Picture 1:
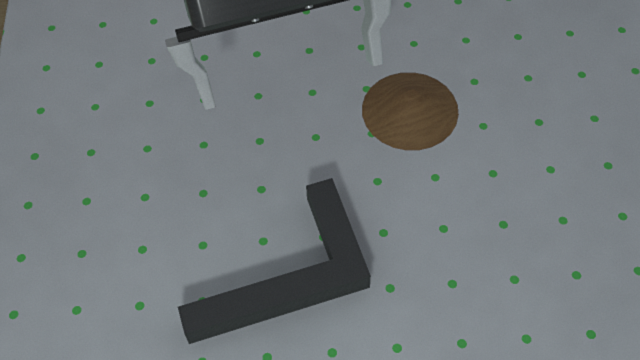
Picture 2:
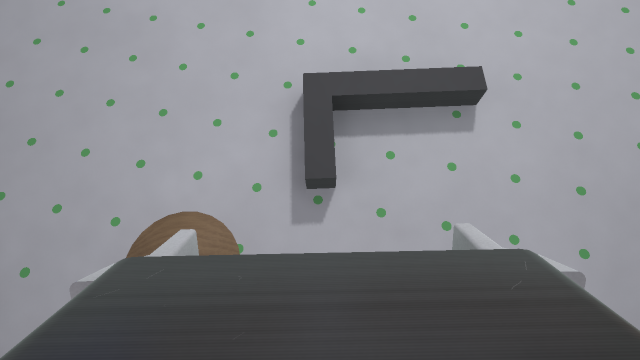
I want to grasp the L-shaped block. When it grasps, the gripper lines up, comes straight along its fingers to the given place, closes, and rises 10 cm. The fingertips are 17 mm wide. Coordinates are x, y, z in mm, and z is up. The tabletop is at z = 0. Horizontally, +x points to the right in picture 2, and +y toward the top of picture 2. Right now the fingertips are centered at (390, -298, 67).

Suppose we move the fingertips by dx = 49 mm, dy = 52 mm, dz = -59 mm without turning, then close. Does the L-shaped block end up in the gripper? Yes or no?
No
